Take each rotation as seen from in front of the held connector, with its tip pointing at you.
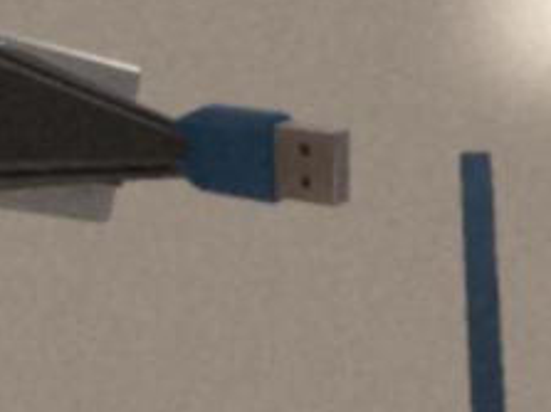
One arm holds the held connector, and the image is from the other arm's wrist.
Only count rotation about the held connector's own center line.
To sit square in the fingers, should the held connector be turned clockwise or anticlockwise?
clockwise
